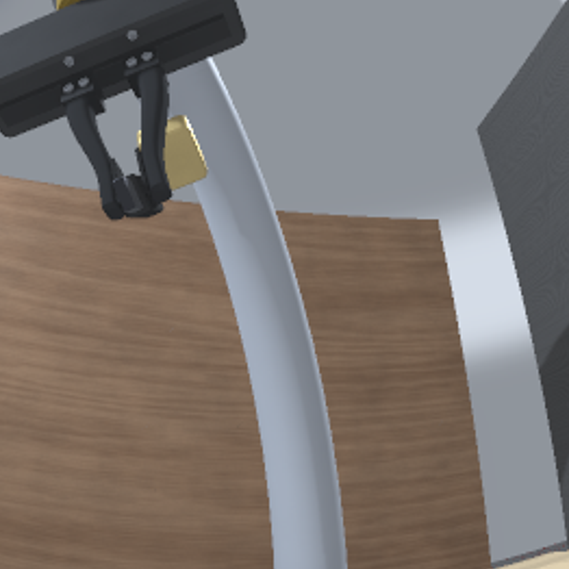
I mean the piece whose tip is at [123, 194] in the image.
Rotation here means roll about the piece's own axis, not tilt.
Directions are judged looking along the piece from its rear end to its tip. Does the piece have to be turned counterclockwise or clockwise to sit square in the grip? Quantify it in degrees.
3° counterclockwise
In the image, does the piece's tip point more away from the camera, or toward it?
Toward
